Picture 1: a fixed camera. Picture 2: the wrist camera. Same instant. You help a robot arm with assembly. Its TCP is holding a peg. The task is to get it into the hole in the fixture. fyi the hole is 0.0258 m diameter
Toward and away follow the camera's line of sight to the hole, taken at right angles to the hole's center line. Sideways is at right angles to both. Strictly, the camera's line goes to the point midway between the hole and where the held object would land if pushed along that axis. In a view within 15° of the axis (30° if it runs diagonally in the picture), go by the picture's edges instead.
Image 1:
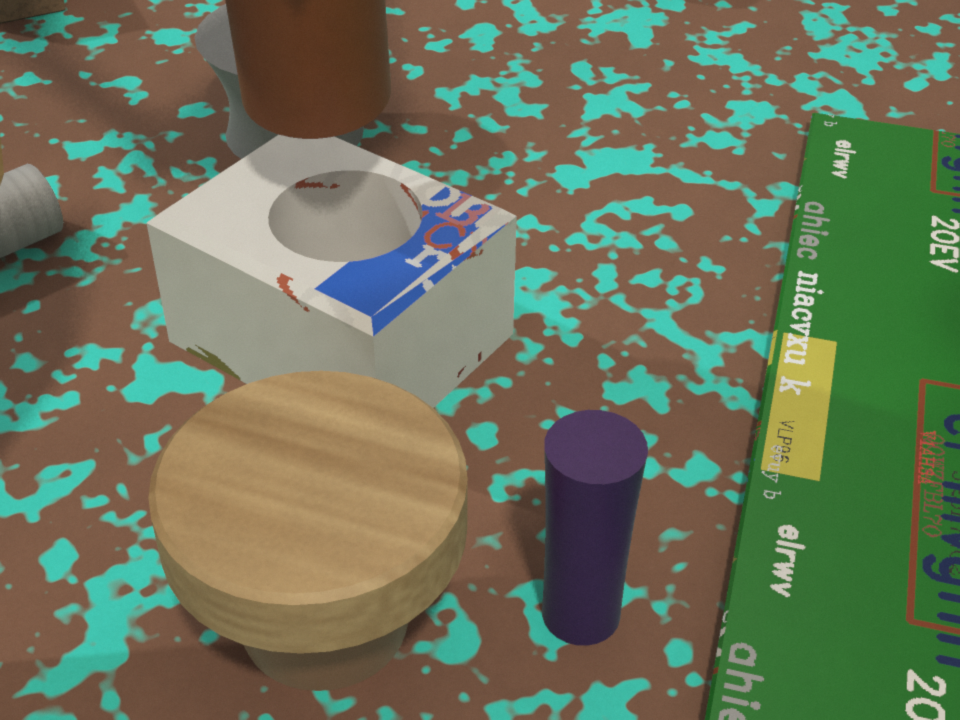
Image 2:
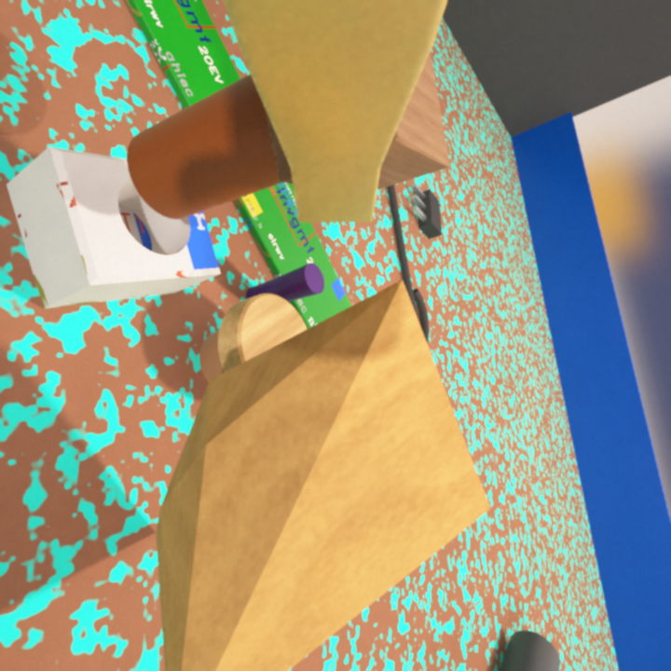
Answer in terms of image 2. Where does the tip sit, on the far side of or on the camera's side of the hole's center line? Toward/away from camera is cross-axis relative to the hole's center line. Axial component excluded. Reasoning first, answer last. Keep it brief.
Image 2: tip at (165,175), hole at (156,215)
Image 1: tip at (316,91), hole at (345,214)
Let g be the gap along the axis, d the offset away from image 2's camera, and s the offset downward in image 2
s ≈ -8.0 mm
In image 2 it looks 8.2 mm out along the axis: 0.68 g + 0.73 d + 0.03 s = 8.2
In image 1 it looks 20.2 mm out along the axis: 0.81 g - 0.16 d - 0.57 s = 20.2
Solving: g = 18.2 mm, d = -5.4 mm
Final answer: camera's side
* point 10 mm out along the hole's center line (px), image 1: (342,164)
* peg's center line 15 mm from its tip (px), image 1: (307,13)
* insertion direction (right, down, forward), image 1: [-0.01, 0.74, 0.67]
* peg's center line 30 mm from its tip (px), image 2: (248,139)
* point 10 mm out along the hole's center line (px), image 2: (176,204)
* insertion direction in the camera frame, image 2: [-0.81, 0.21, 0.55]
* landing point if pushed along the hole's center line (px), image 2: (128,199)
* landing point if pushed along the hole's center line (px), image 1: (324,183)
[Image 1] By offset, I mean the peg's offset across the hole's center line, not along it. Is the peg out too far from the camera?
Yes
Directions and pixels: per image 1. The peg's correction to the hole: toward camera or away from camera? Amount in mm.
Toward camera, 9.3 mm.
